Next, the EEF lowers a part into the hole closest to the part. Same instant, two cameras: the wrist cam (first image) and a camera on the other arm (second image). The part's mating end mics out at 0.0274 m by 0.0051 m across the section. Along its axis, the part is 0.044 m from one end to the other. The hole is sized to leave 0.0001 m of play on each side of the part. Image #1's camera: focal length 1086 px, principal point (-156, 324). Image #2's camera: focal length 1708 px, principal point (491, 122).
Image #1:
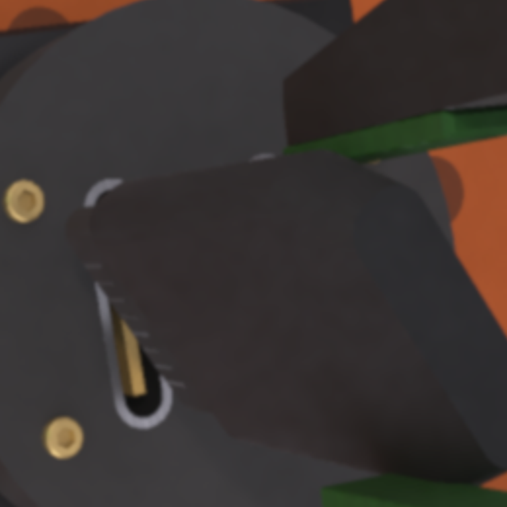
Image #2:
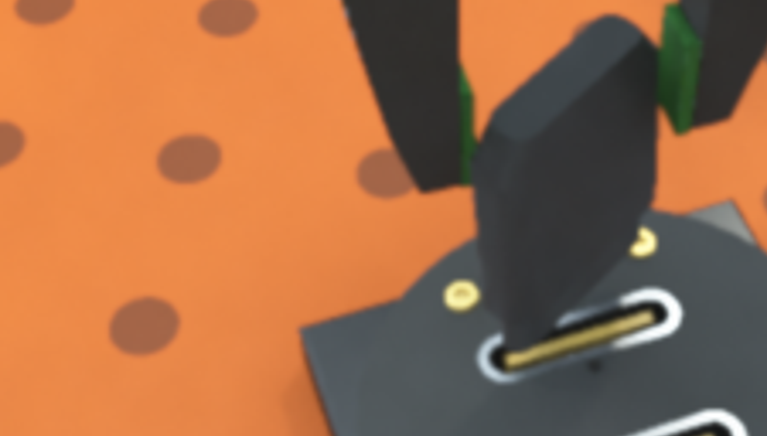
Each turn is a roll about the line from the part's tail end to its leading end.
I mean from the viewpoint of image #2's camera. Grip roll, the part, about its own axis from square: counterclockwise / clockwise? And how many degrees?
Counterclockwise, 31 deg
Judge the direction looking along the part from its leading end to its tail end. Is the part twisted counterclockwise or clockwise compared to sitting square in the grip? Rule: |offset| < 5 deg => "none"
Clockwise
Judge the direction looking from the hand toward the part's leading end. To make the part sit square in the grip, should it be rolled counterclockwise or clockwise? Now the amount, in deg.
Clockwise, 31 deg
